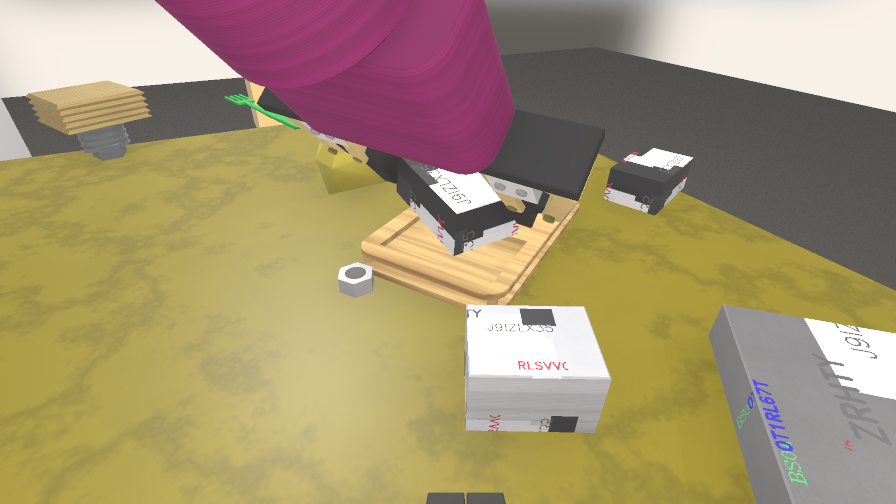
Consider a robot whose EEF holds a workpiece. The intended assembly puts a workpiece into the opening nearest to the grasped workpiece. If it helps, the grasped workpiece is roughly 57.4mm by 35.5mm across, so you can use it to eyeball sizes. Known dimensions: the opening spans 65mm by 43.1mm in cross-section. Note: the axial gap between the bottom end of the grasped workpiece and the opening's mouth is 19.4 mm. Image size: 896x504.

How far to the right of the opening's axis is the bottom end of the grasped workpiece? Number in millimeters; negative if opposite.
0

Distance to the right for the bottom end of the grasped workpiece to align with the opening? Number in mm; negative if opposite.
0

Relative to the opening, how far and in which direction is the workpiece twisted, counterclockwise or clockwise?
It's twisted 29° clockwise.

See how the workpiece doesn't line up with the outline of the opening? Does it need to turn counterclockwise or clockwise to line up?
counterclockwise

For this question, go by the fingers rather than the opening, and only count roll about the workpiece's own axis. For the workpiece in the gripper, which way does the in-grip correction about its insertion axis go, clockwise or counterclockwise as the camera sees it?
counterclockwise

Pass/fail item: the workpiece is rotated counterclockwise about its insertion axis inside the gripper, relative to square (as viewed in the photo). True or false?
False

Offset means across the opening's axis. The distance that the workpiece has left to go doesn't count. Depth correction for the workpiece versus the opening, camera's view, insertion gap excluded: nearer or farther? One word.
farther

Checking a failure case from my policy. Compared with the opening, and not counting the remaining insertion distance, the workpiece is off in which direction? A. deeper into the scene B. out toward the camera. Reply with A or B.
B

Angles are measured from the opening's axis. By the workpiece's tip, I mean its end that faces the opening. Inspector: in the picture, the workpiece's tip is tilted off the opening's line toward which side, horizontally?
Left

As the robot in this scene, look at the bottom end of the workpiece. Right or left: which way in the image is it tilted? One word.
left

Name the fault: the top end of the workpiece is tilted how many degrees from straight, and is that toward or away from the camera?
8 degrees toward the camera

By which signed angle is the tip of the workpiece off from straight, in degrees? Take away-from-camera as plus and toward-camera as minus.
+8°
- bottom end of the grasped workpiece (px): (454, 212)
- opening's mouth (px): (454, 242)
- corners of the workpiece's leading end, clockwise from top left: (396, 192), (454, 176), (517, 234), (453, 256)
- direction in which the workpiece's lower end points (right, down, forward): [-0.05, 0.75, 0.66]
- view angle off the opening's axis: 58°
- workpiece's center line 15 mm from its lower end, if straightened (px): (454, 184)
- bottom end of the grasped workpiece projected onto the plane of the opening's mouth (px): (453, 245)
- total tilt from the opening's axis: 8°
